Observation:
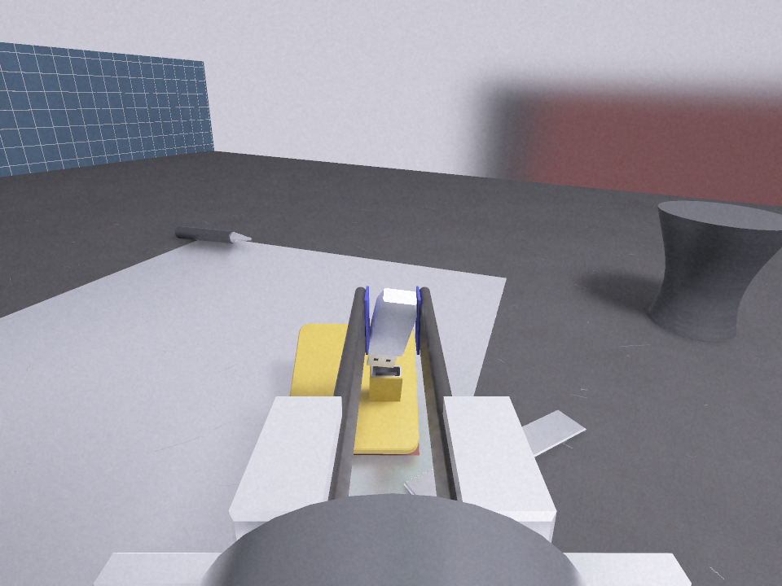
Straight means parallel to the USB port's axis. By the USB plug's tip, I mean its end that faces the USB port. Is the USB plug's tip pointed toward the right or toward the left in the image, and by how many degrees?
Toward the left, 7.9°
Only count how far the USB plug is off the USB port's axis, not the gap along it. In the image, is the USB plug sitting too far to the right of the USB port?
No
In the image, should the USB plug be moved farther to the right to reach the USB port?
Yes
